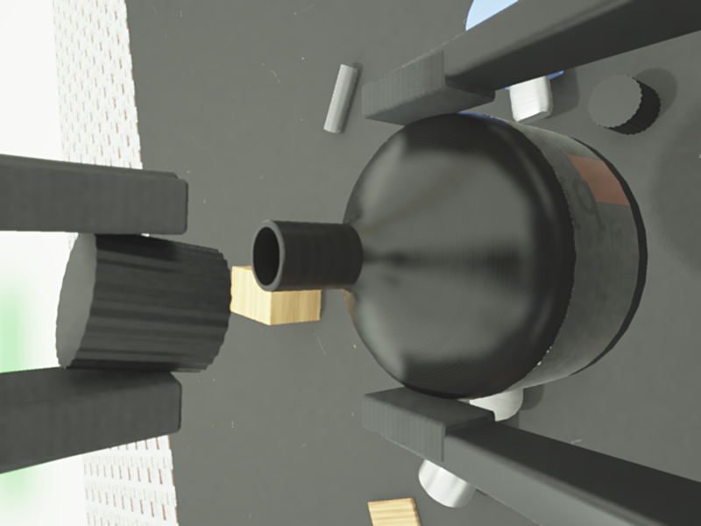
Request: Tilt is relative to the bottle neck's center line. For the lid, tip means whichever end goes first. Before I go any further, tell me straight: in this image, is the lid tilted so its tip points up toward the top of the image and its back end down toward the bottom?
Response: No
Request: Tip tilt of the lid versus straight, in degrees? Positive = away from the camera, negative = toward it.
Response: +3°
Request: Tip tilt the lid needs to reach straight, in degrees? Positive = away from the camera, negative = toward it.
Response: -3°
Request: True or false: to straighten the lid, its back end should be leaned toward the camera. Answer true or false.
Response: false
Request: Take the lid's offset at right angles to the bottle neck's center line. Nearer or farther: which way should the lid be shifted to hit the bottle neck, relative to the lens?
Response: Farther
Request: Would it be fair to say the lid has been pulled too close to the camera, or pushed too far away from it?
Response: pulled
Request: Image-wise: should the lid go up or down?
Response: Up
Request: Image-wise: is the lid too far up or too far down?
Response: Too far down
